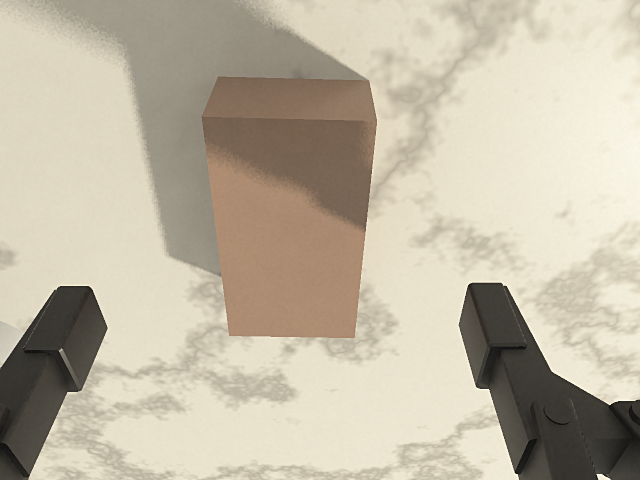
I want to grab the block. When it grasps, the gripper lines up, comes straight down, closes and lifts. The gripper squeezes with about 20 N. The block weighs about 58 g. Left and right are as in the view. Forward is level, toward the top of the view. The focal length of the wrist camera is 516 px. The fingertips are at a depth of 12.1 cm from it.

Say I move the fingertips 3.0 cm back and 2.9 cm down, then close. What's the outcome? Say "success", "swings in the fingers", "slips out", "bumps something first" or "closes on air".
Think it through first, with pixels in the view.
Open fingertips: (155, 307) and (425, 305)
Their height above the table: 1.5 cm
Way in: clear.
The fingers overlap it by 0.9 cm from their tips.
Width at the pads: 3.8 cm
Once gripped, the pads press on it head-on.
Weight: about 58 g
Center of mass: (292, 219), 3.3 cm horizontally from the middle of where it's gripped
The pads can hold that.
Answer: success
